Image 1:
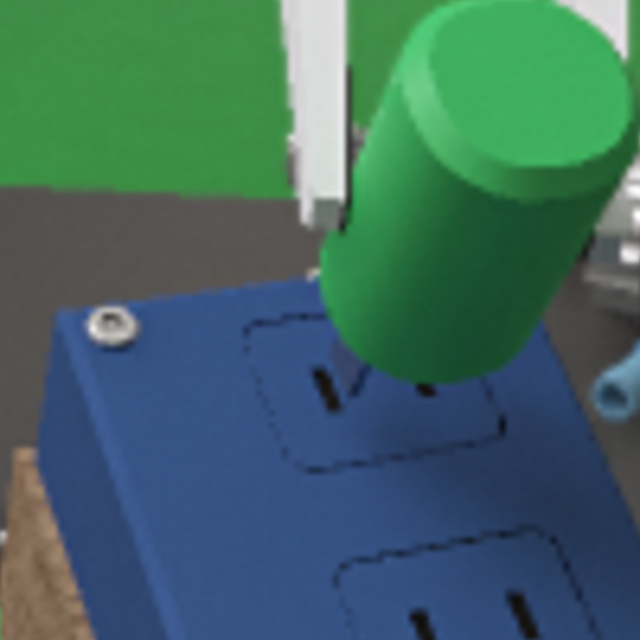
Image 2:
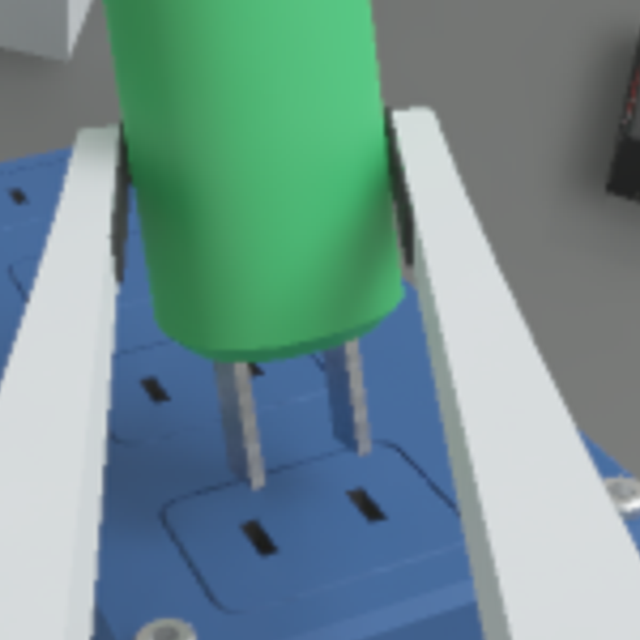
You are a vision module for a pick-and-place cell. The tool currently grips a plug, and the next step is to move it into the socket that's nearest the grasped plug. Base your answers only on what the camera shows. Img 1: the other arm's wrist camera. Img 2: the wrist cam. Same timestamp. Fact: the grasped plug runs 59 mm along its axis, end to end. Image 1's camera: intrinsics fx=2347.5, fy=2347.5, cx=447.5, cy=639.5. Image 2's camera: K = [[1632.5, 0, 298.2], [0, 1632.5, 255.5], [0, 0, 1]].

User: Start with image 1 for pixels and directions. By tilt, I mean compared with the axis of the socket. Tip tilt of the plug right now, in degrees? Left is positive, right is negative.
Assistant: +4°
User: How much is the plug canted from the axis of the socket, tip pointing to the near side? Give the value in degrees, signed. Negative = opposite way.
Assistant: -7
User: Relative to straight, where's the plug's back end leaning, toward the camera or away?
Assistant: It's leaning toward the camera.
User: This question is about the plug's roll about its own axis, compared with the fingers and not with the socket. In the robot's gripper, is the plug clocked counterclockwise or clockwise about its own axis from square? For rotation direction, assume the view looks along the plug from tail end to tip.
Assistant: counterclockwise
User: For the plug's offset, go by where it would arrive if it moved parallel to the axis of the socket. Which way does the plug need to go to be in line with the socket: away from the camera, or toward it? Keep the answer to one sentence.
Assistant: It needs to go away from the camera.
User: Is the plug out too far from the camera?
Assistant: No
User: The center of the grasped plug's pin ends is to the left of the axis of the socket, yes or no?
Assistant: no
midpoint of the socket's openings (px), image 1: (373, 382)
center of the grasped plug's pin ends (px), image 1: (389, 366)
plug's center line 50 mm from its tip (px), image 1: (505, 133)
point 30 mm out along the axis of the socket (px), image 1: (425, 224)
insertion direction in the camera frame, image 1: [-0.23, 0.52, 0.83]
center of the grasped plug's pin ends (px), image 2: (300, 464)
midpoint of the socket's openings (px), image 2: (313, 521)
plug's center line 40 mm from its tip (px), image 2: (251, 104)
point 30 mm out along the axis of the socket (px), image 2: (290, 273)
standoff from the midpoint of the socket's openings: 6.1 mm
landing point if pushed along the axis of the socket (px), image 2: (305, 511)
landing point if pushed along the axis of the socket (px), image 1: (379, 396)
